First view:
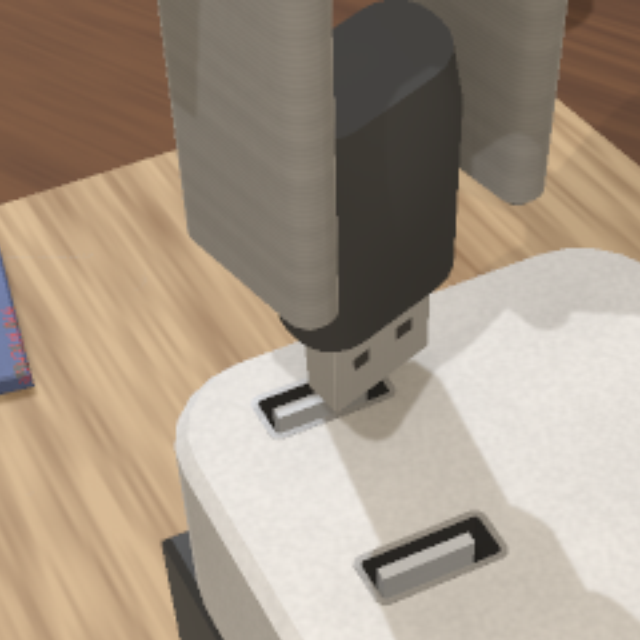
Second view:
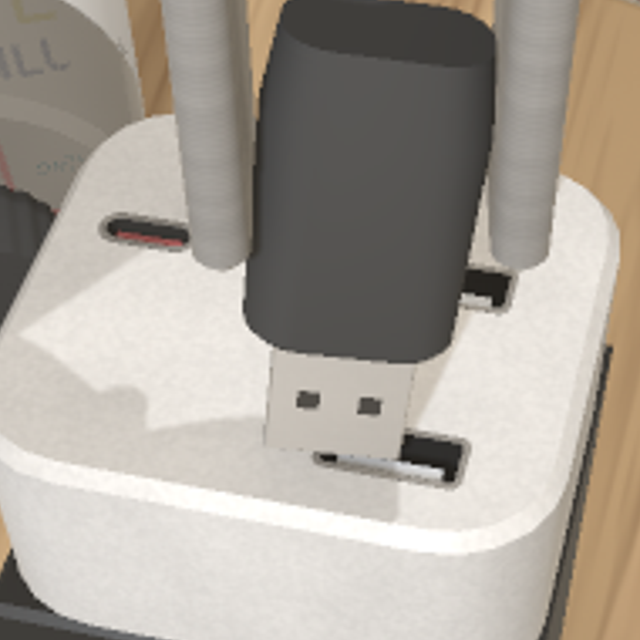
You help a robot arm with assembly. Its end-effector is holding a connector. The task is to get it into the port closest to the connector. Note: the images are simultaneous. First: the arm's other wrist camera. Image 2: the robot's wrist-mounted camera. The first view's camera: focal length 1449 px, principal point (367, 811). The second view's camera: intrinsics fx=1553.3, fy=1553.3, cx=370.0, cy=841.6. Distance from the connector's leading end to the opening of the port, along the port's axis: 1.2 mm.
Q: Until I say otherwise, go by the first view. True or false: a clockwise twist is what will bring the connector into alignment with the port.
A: True
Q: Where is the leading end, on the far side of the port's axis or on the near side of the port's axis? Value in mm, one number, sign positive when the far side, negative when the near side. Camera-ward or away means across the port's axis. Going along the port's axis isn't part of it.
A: 3
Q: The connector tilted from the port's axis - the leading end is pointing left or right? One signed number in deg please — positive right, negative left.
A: 1
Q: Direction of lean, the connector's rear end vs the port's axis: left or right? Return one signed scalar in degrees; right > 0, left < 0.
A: -1
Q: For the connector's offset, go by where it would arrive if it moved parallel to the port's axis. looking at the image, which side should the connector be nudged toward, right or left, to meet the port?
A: left
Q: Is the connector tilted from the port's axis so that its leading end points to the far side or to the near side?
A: far side
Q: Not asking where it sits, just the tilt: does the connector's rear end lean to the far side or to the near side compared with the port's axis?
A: near side
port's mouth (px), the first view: (323, 397)
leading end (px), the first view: (368, 365)
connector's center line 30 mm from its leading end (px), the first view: (361, 134)
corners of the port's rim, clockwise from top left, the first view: (256, 402), (368, 360), (390, 392), (277, 435)
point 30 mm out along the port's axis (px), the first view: (313, 122)
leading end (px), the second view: (331, 439)
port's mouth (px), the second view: (391, 452)
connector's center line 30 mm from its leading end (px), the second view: (377, 116)
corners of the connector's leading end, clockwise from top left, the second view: (265, 415), (397, 429), (398, 462), (263, 448)
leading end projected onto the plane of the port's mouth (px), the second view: (332, 448)
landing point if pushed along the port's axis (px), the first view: (368, 374)
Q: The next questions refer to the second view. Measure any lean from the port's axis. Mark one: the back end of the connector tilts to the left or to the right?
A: right
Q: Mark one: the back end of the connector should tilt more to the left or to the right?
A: left
